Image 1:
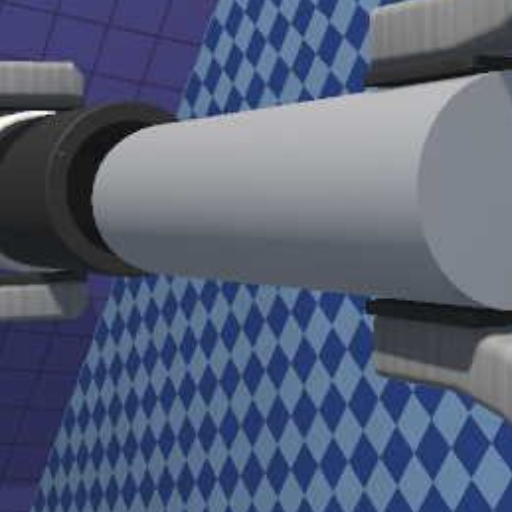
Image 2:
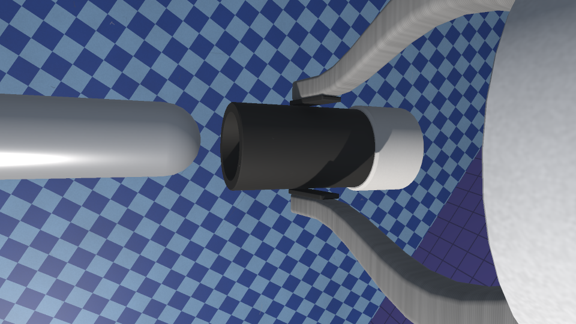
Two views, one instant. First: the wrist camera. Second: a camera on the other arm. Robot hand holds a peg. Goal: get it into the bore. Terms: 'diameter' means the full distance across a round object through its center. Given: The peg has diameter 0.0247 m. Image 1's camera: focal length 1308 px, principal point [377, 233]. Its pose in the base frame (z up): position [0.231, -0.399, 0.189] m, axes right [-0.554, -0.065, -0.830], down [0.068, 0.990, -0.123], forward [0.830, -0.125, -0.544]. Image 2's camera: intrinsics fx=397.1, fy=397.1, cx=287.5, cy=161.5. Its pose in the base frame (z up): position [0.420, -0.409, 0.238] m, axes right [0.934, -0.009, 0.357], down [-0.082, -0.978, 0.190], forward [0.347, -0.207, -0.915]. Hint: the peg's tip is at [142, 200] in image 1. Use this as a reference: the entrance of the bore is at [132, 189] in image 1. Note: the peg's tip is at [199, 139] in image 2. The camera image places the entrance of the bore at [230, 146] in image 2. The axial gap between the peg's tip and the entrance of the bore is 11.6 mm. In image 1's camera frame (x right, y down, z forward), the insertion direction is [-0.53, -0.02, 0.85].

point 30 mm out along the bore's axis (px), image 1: [201, 186]
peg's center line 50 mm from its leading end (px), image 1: [271, 197]
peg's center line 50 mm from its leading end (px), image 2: [28, 137]
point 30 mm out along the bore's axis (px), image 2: [141, 145]
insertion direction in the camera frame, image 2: [0.92, 0.00, 0.38]
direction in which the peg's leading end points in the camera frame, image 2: [0.92, -0.01, 0.40]
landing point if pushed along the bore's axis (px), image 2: [232, 140]
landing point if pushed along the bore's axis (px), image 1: [118, 200]

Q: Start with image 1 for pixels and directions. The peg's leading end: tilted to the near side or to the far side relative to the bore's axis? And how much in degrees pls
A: far side, 1 deg

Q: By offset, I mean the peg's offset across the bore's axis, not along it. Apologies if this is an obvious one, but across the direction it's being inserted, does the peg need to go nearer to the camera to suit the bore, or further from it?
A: further

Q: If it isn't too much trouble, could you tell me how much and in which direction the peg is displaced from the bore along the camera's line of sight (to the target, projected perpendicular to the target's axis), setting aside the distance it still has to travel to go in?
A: 2.9 mm toward the camera

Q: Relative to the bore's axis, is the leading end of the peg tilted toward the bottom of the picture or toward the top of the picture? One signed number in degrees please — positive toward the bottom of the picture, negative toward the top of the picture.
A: 0
